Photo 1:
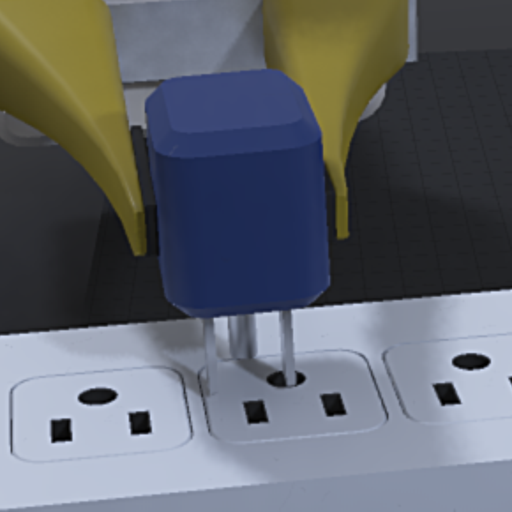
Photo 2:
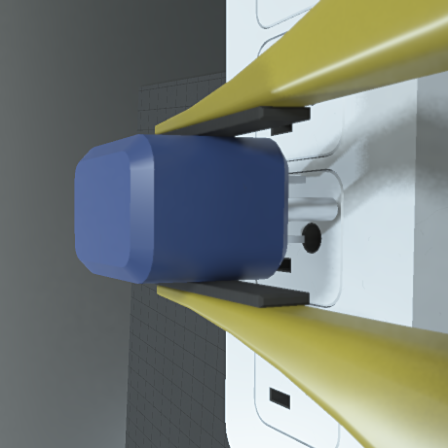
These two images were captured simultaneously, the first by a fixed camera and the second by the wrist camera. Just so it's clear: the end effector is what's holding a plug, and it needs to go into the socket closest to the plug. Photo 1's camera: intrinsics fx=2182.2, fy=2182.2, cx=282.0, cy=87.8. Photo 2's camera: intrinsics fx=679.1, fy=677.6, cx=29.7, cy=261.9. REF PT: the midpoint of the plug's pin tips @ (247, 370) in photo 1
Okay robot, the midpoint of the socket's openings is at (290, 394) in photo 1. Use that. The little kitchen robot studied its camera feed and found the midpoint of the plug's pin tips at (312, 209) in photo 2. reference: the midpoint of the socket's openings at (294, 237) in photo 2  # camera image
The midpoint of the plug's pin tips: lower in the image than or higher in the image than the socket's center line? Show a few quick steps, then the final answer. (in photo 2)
Tip at (312, 209), socket at (294, 237)
Gap along the axis ≈ 1.3 mm
Pushed straight in, it lands at (318, 209)
Its miss has a component of 27.5 px up in the image
Scale that way ≈ 4.61 px/mm
Offset = 27.5 / 4.61 = 6.0 mm
Answer: Higher
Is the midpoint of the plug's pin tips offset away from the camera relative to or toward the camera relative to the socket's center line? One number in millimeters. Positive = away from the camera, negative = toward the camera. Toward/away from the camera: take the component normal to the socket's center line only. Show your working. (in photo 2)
Photo 2: tip at (312, 209), socket at (294, 237)
Photo 1: tip at (247, 370), socket at (290, 394)
Let g be the gap along the axis, d the offset away from photo 2's camera, and s the offset downward in photo 2
s ≈ -6.0 mm
In photo 2 it looks -3.7 mm out along the axis: 0.82 g + 0.58 d + 0.01 s = -3.7
In photo 1 it looks 4.4 mm out along the axis: 0.9 g - 0.44 d + 0.06 s = 4.4
Solving: g = 1.3 mm, d = -8.1 mm
Answer: -8.1
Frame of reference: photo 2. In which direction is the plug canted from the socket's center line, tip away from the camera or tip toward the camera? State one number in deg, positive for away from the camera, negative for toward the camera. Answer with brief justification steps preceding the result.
If it were straight, the plug would be seen about 53° from end-on
It's seen about 53° from end-on
Its rear end leans 53 - 53 = 0°
Answer: 0
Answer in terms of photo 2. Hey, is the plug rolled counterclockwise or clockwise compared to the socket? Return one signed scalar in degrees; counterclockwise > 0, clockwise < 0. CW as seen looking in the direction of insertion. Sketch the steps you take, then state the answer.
Across its tip, its midline runs from (312, 243) to (313, 175)
Matched to the socket, that would run from (312, 243) to (313, 175)
So it's rolled about 0°
Answer: 0
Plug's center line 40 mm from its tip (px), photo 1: (232, 144)
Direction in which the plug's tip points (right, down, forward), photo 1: [0.06, 0.95, 0.30]
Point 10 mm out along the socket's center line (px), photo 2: (254, 238)
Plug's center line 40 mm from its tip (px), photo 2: (136, 210)
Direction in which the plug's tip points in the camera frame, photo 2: [0.97, -0.02, 0.25]
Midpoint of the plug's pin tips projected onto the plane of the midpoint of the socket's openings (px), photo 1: (248, 377)
